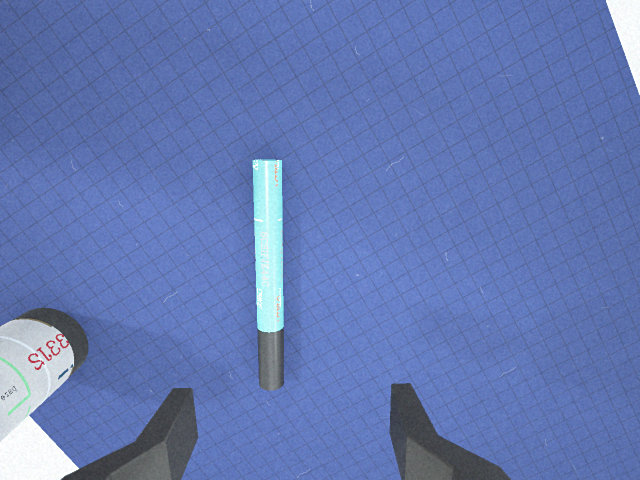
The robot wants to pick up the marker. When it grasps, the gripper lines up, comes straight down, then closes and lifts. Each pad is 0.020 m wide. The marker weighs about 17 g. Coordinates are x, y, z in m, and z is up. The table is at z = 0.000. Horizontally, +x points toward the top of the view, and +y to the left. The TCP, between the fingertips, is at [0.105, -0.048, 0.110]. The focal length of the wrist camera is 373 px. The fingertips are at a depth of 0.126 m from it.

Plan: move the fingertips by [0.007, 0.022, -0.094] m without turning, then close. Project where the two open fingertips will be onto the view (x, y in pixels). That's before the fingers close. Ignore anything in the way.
[208, 290] and [322, 287]

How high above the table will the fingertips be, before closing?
0.016 m

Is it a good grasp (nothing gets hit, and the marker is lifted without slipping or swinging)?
No
